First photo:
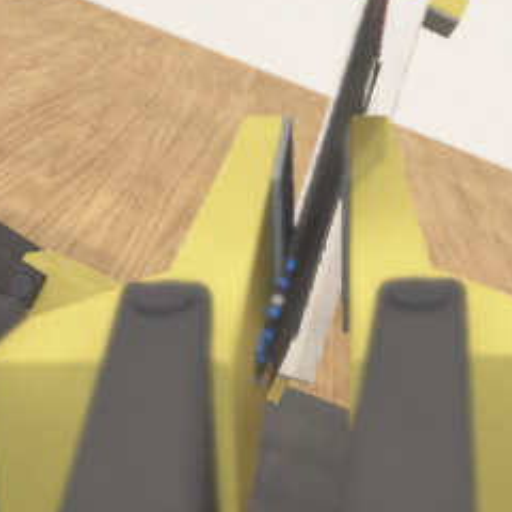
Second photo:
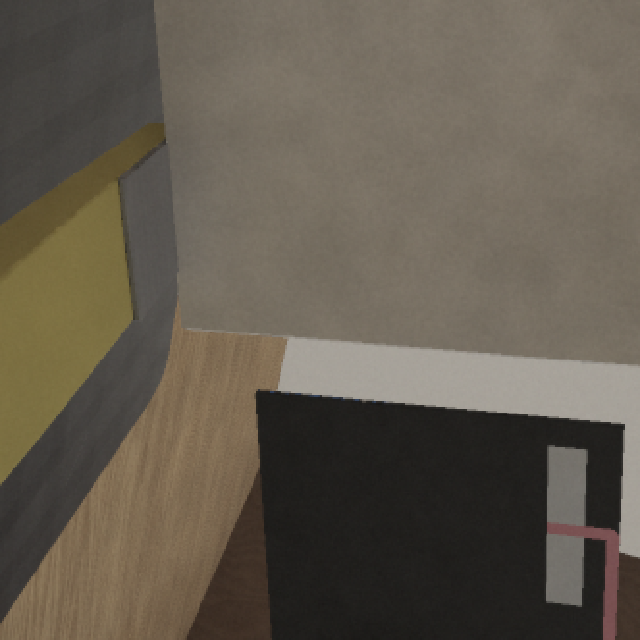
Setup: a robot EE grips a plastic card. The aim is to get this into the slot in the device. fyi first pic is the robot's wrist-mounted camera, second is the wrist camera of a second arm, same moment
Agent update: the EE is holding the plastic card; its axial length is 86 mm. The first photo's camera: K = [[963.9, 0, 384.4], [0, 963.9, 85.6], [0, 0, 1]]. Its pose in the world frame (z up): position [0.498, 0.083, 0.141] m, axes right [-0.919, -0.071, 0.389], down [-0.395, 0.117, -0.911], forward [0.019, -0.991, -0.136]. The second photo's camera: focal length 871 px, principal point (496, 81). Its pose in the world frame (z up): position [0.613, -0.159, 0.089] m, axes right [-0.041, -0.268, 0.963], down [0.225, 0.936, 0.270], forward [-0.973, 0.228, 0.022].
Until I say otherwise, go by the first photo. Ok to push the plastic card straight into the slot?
Yes. It's lined up and straight, so slide it straight in.
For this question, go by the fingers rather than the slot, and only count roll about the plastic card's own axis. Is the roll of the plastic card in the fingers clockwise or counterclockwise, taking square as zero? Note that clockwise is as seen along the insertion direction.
Clockwise
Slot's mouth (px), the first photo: (334, 198)
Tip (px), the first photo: (333, 197)
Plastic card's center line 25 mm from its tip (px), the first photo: (330, 195)
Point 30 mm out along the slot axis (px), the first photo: (331, 196)
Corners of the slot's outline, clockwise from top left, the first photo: (371, 62), (380, 65), (296, 339), (286, 336)
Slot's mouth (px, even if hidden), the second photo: (433, 328)
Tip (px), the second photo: (434, 407)
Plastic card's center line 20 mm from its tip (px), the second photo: (436, 526)
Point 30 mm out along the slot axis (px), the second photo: (436, 512)
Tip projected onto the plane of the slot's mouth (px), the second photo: (433, 328)
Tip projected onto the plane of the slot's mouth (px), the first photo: (334, 198)
